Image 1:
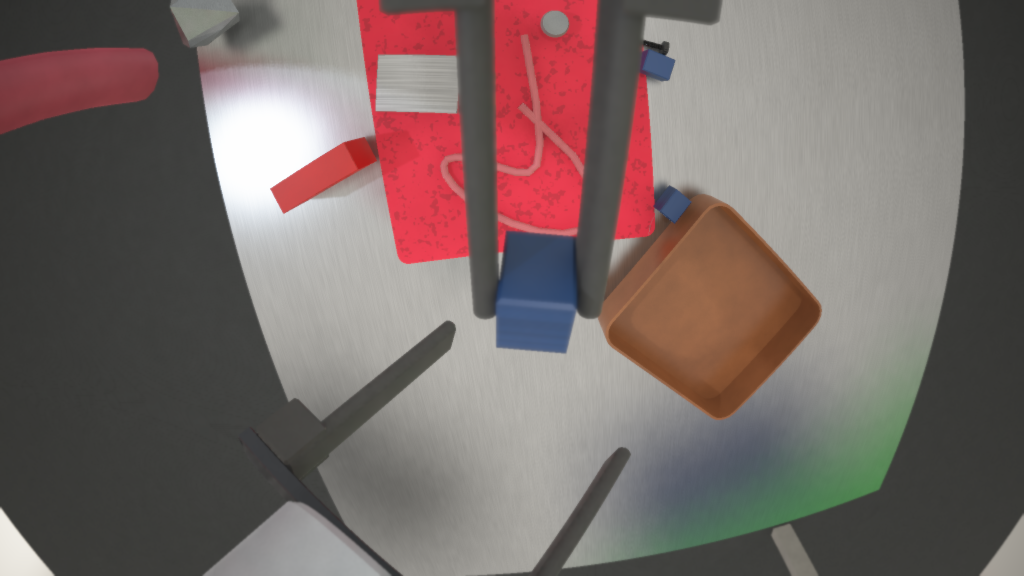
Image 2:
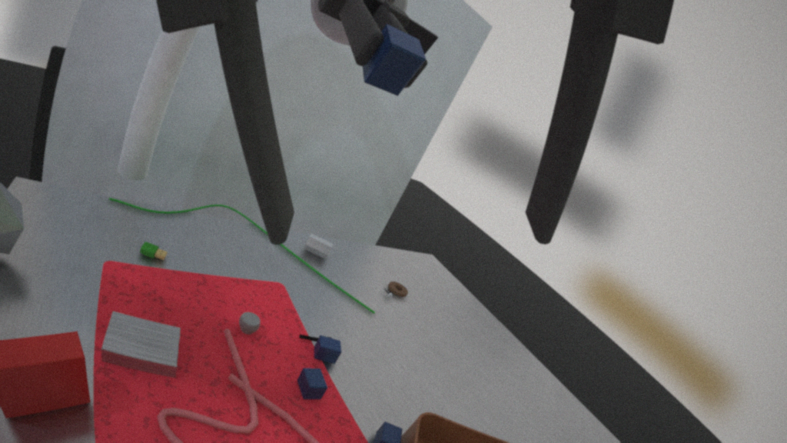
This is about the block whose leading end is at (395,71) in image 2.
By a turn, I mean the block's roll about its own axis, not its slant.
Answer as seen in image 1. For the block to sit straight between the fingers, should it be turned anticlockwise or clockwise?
anticlockwise

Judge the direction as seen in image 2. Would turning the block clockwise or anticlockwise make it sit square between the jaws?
clockwise

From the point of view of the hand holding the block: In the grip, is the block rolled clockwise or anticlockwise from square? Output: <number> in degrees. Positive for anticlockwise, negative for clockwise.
-5.0

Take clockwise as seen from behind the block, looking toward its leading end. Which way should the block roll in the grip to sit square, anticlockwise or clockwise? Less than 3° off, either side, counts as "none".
anticlockwise
